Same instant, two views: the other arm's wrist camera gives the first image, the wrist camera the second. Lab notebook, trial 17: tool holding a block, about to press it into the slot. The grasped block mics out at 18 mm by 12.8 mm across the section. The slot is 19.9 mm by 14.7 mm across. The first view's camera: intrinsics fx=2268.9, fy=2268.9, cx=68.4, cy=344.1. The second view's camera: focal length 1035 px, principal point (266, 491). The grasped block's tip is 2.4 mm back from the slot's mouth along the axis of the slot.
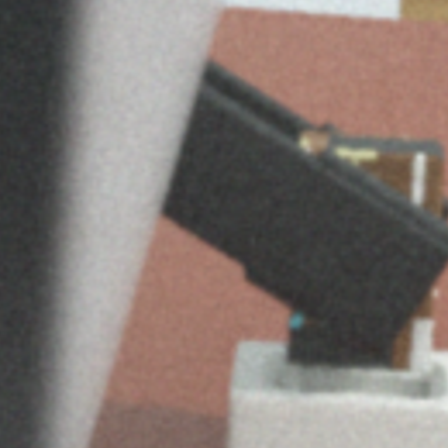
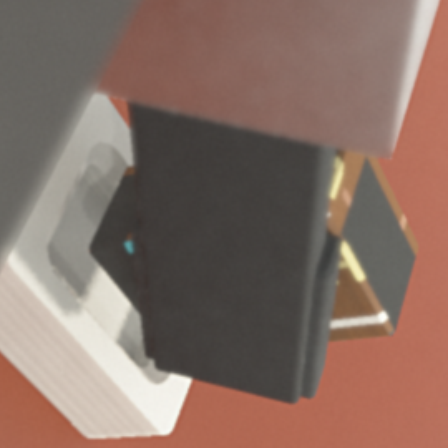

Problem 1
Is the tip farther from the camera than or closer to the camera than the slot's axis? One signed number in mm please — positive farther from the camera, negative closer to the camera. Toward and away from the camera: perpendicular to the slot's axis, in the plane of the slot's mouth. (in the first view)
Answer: 0.0
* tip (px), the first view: (356, 356)
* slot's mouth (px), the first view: (355, 374)
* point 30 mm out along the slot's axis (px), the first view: (370, 145)
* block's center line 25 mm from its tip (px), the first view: (370, 165)
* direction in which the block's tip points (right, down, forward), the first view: [-0.03, 0.96, 0.27]
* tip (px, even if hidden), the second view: (149, 265)
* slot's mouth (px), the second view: (132, 267)
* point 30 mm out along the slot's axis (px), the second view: (373, 228)
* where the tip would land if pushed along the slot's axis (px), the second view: (132, 268)
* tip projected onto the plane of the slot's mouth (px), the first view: (355, 374)
